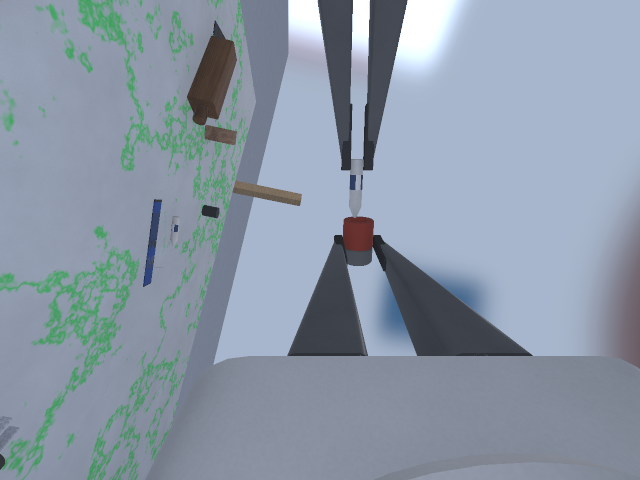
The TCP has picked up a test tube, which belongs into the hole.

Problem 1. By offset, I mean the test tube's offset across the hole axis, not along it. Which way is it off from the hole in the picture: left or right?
Left

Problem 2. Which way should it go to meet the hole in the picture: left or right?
Right
